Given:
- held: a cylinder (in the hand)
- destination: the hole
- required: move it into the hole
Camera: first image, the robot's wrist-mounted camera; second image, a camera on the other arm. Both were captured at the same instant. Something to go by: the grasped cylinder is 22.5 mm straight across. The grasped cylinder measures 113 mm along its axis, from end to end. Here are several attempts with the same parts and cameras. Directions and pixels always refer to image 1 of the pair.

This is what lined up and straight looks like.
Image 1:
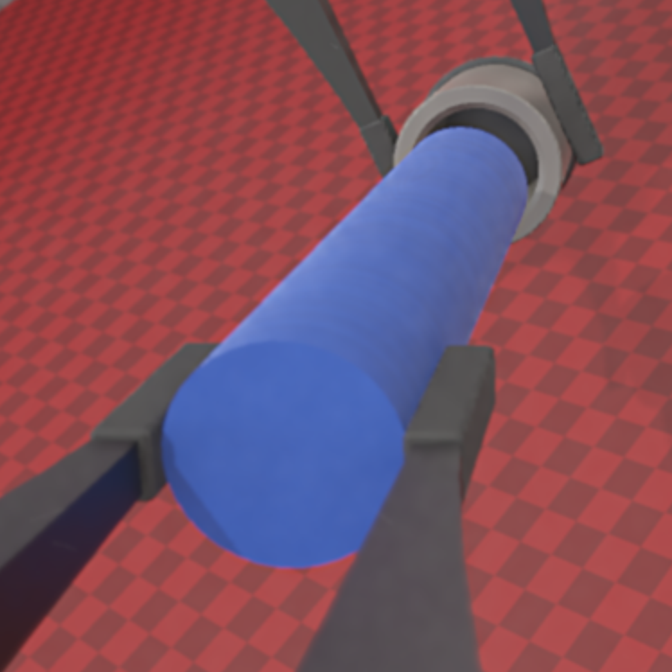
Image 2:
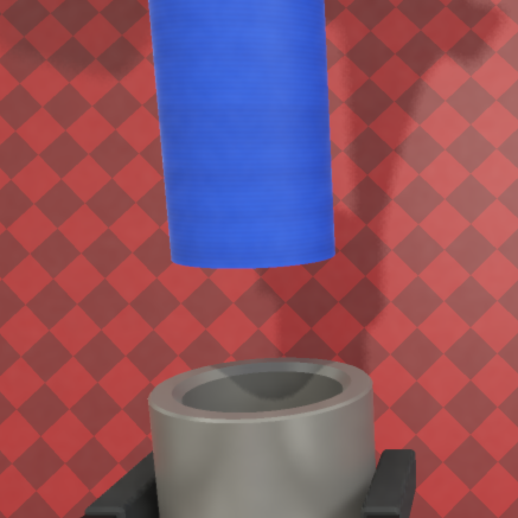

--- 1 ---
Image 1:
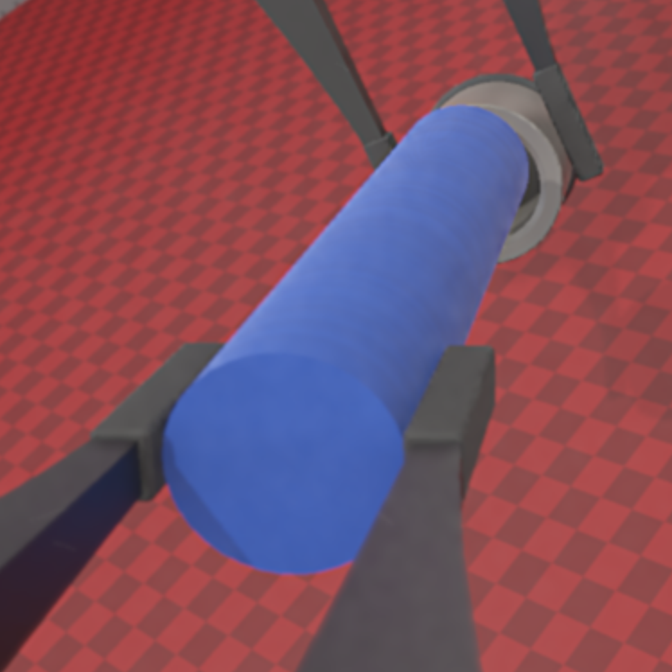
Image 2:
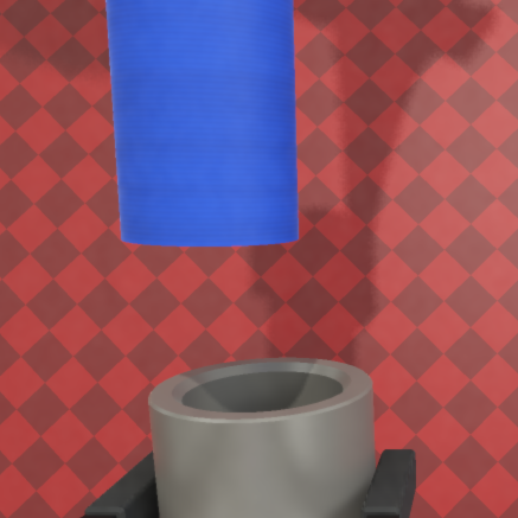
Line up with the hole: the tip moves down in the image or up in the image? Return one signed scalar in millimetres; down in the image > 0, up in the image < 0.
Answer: +8
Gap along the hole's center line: 23 mm
